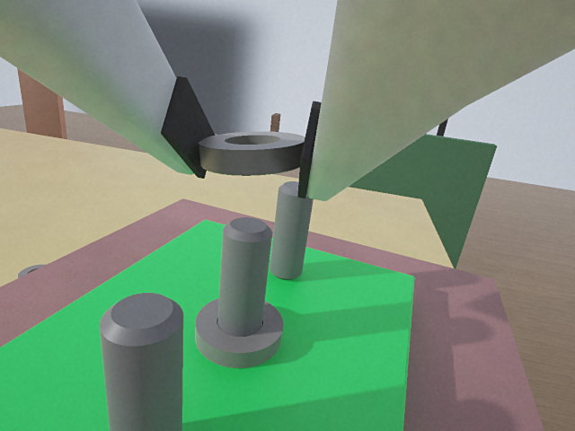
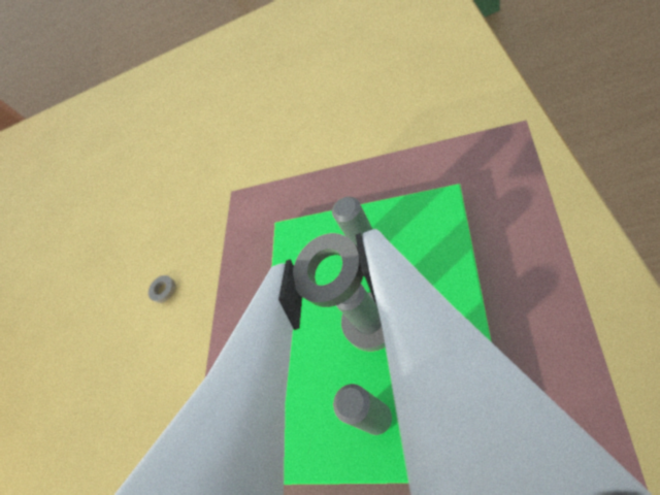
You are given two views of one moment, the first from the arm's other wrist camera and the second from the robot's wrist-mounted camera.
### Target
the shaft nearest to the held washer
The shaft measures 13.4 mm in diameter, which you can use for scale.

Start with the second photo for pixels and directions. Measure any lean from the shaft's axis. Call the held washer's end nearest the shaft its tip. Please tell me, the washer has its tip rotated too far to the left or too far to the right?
Too far to the right.

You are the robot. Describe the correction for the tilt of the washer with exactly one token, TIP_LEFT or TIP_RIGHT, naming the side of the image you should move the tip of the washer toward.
TIP_LEFT

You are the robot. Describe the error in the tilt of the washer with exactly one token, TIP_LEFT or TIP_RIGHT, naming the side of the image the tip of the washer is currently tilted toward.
TIP_RIGHT

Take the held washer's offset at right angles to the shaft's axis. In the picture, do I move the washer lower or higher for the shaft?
Move it lower in the picture.
